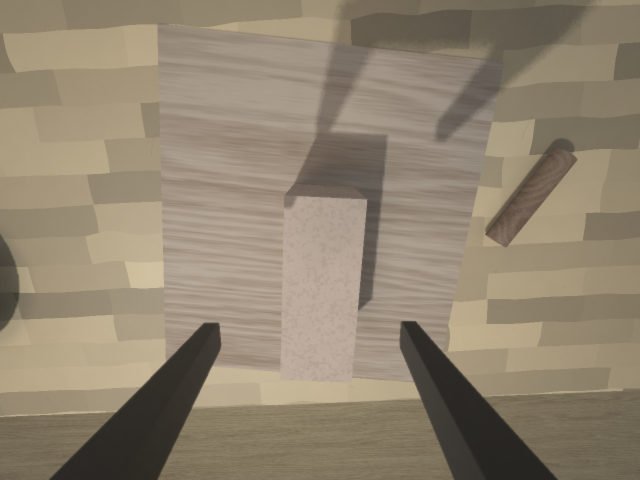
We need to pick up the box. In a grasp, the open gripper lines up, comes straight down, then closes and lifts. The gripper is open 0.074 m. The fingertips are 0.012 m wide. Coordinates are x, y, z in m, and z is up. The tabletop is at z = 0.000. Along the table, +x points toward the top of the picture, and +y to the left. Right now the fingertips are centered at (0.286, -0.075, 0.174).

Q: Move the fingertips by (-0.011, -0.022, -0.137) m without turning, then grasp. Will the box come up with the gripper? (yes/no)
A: no

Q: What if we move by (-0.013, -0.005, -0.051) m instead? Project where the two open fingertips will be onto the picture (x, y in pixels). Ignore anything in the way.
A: (255, 307) and (385, 306)

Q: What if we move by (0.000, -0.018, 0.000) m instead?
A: (264, 333) and (443, 332)

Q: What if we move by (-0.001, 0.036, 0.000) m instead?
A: (132, 337) and (311, 336)

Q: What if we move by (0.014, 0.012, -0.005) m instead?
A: (192, 297) and (371, 296)
